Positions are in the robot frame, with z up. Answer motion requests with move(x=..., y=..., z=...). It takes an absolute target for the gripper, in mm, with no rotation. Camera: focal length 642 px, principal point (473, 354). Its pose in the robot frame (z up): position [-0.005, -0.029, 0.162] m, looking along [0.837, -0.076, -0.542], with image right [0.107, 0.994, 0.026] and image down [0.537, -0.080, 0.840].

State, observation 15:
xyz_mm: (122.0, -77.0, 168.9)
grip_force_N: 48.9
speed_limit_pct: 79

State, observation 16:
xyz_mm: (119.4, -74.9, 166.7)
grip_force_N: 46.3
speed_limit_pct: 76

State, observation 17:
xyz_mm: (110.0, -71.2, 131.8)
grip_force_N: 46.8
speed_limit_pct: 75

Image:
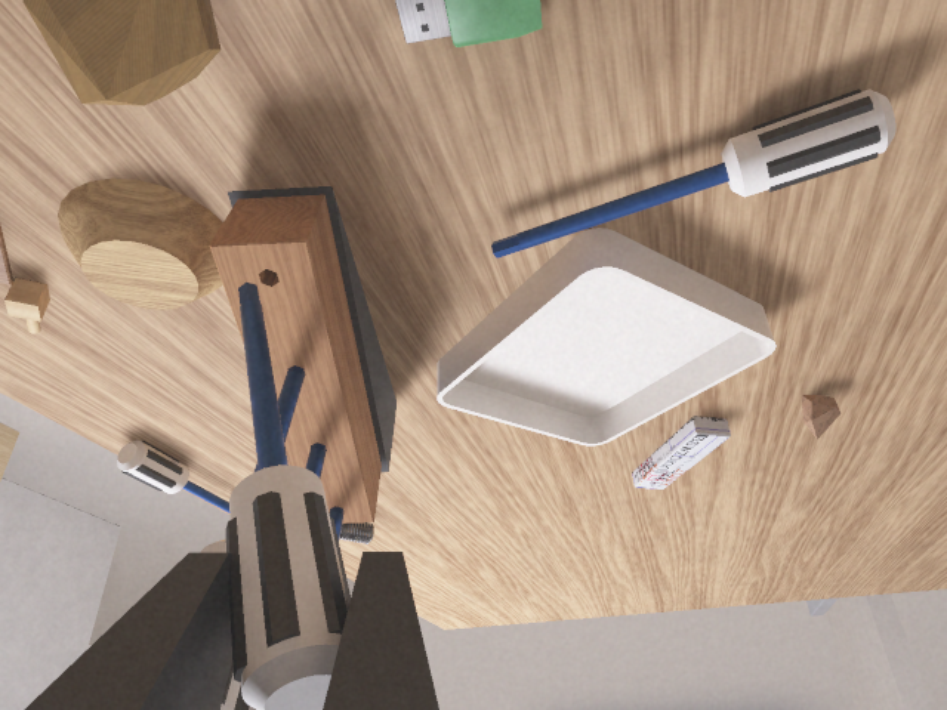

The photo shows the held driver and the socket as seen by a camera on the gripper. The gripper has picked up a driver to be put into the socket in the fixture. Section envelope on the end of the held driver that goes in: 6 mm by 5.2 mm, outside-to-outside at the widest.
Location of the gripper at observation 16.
(119.4, -74.9, 166.7)
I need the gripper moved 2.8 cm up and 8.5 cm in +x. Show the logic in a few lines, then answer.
Now at (110.0, -71.2, 131.8)
Move by (85.0, 0.0, 28.0)
x: 110.0 + 85.0 = 195.0
y: -71.2 + 0.0 = -71.2
z: 131.8 + 28.0 = 159.8
=> move(x=195.0, y=-71.2, z=159.8)
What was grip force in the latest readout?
46.8 N
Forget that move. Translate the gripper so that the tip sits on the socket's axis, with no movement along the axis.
move(x=111.3, y=-67.5, z=132.2)
